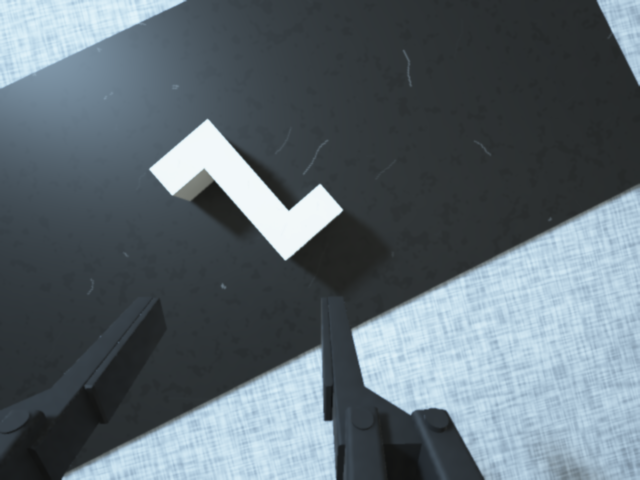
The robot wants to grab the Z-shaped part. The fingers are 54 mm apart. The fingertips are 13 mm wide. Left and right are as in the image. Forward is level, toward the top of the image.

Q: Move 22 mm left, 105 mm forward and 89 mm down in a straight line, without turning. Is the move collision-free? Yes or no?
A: No
